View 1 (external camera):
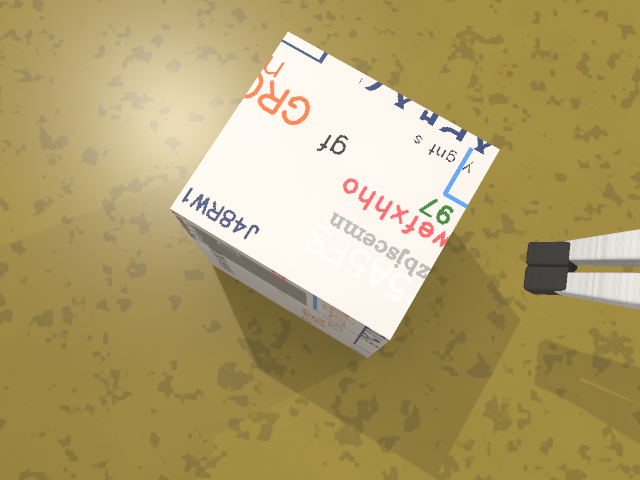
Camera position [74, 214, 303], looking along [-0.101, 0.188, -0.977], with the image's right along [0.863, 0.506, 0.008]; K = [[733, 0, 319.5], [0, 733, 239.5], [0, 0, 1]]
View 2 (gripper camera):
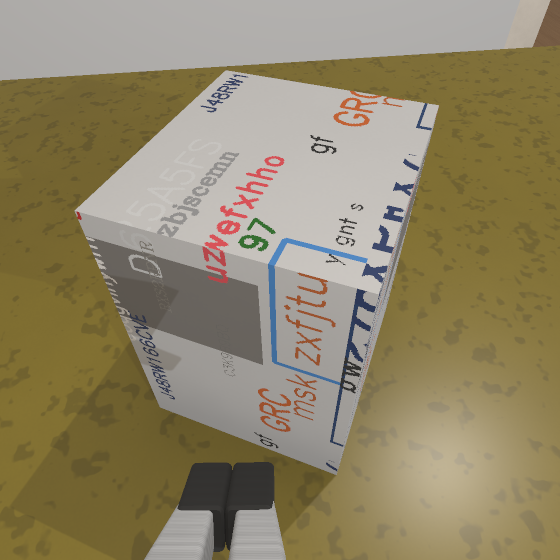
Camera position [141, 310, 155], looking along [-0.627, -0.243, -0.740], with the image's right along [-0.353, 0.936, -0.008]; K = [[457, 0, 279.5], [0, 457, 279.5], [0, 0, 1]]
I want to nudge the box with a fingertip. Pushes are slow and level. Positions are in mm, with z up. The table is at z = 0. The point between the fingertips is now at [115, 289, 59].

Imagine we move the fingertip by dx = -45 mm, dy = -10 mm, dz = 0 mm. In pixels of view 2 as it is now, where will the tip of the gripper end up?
[268, 306]

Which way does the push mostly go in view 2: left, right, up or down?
up

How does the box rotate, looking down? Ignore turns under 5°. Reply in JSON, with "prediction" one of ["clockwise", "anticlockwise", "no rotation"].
{"prediction": "no rotation"}

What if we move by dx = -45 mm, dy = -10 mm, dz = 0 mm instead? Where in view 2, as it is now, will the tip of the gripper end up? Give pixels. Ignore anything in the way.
[271, 304]

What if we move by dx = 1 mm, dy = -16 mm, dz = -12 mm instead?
[170, 478]

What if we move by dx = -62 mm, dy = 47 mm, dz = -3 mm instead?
[492, 325]
